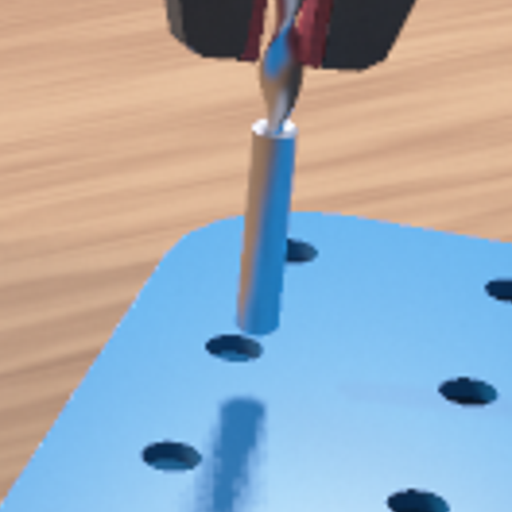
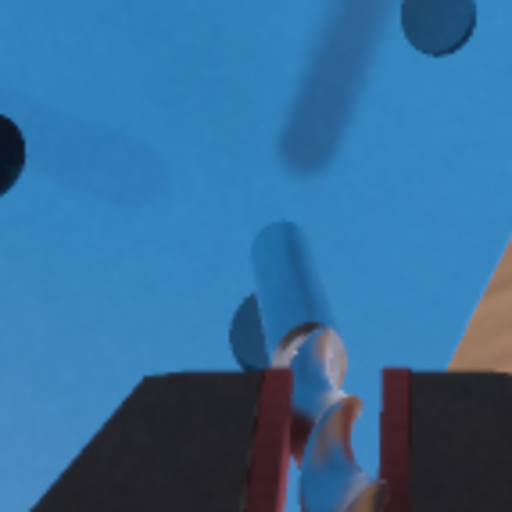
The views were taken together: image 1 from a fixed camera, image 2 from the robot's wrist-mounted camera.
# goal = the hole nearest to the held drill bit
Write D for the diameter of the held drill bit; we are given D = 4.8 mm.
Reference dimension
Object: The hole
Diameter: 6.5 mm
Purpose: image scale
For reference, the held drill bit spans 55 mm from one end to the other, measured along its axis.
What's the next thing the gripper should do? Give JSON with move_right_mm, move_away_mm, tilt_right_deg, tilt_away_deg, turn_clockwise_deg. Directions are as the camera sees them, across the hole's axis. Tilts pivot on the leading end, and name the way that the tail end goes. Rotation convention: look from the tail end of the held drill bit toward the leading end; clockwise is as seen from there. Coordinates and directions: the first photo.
{"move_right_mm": -2.2, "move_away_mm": 6.9, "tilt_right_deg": 0, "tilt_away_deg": 0, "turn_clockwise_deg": 0}
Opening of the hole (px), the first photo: (234, 348)
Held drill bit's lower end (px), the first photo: (256, 328)
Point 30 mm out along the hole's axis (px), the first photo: (256, 107)
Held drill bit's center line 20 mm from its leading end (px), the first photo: (272, 165)
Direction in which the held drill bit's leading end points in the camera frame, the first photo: [-0.02, 0.87, 0.50]
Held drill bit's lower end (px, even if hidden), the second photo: (280, 253)
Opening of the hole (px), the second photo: (270, 332)
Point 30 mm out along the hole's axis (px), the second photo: (305, 491)
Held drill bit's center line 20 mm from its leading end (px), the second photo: (303, 342)
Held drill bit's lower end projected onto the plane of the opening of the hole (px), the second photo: (274, 230)
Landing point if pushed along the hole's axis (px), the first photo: (251, 378)
